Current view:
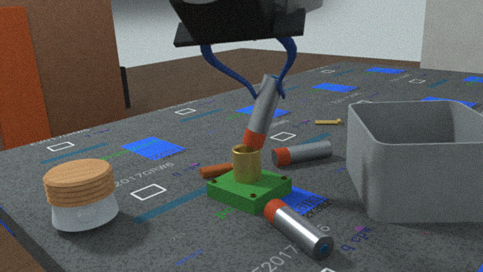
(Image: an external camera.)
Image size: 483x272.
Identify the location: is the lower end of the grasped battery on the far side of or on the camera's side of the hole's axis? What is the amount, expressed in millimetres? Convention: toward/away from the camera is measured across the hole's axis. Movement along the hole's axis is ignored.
Can't tell exactly from this view: somewhere between 7.0 mm to the camera's side and 5.0 mm to the far side. A closer look or another angle would help.
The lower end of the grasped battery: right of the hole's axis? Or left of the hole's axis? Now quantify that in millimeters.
Right, 6.0 mm
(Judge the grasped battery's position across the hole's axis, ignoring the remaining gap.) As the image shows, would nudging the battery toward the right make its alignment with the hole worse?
Yes
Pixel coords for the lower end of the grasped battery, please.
[252, 144]
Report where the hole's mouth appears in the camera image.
[246, 148]
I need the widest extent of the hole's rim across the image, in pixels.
22 px
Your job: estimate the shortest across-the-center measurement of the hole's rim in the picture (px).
8 px
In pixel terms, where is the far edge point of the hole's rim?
[246, 144]
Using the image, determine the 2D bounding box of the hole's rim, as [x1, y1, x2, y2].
[235, 144, 257, 152]
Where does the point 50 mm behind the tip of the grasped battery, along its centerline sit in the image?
[268, 97]
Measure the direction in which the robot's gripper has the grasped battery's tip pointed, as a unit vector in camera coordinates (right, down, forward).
[-0.30, 0.91, 0.29]
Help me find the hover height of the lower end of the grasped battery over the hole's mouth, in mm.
3.5 mm
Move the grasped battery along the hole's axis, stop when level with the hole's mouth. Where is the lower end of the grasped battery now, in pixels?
[252, 147]
